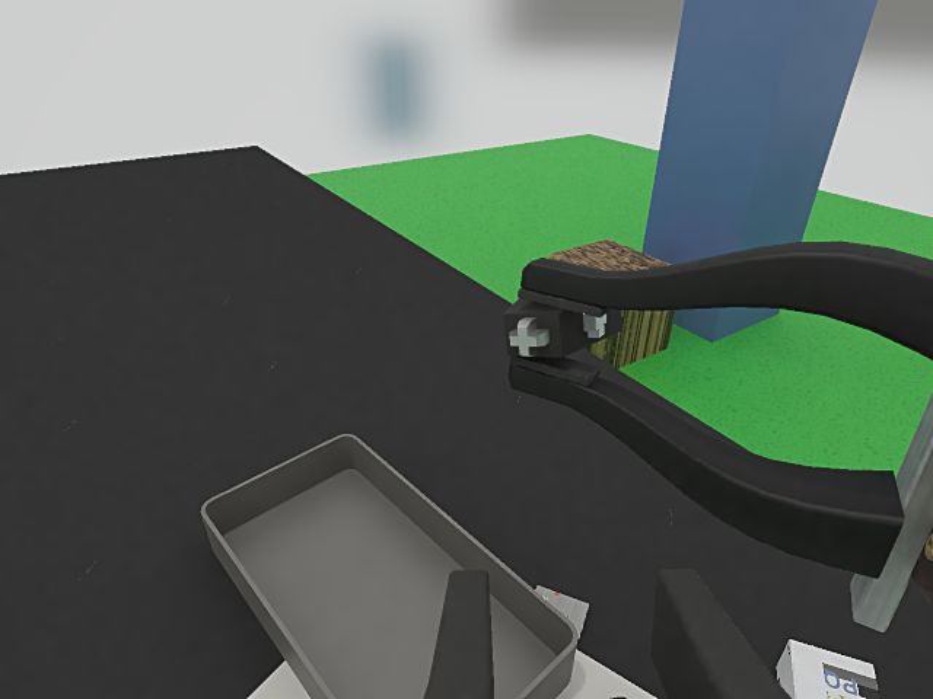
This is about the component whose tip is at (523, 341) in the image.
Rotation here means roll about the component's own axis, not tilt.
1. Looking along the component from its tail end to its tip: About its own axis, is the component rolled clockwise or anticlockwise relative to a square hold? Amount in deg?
14 deg clockwise

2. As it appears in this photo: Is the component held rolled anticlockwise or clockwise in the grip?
anticlockwise
